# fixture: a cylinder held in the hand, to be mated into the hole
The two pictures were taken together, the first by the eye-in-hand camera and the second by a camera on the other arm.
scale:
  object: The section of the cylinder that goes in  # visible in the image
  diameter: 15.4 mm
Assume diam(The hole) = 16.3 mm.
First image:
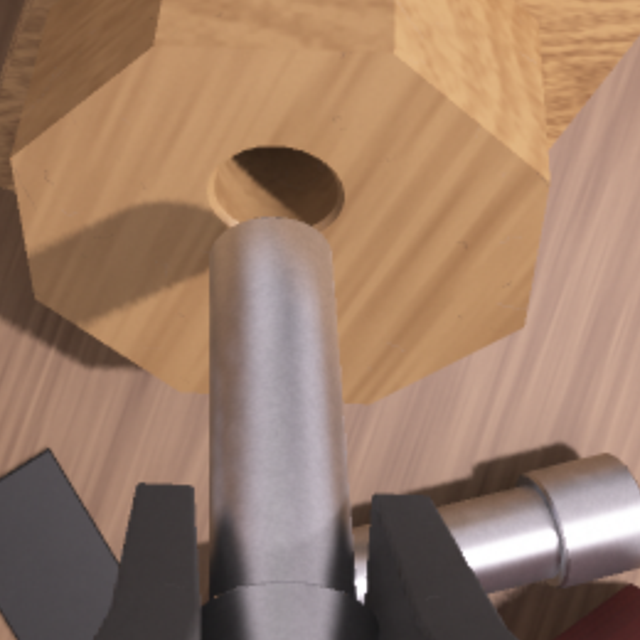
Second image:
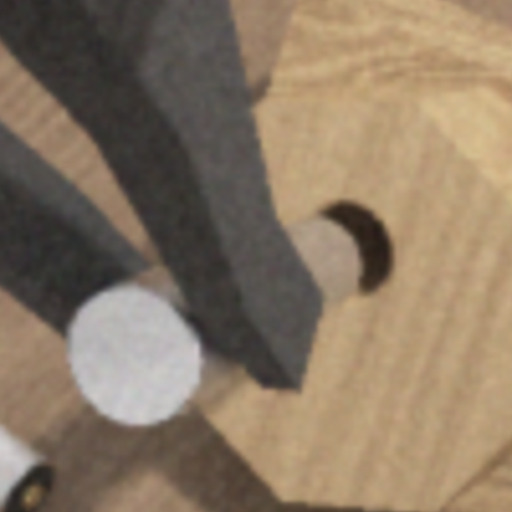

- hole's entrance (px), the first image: (275, 195)
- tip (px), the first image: (270, 249)
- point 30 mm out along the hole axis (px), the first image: (258, 378)
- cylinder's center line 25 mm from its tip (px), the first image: (276, 411)
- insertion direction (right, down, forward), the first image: [0.14, -0.72, 0.68]
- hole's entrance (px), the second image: (345, 252)
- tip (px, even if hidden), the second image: (319, 262)
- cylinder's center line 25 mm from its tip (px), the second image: (258, 293)
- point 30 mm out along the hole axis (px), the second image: (258, 285)
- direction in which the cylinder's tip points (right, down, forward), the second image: [0.29, -0.23, 0.93]
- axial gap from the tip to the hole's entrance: 0.96 cm
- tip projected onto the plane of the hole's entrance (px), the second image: (345, 252)
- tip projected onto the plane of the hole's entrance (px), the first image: (275, 195)

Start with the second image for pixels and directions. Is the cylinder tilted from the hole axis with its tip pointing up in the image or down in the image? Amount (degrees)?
2 deg up

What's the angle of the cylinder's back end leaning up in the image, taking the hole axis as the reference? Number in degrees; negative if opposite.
-2

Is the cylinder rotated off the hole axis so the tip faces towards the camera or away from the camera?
away

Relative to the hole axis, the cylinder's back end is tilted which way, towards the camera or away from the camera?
towards

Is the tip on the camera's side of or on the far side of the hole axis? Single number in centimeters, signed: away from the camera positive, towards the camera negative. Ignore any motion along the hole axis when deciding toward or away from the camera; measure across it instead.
0.00
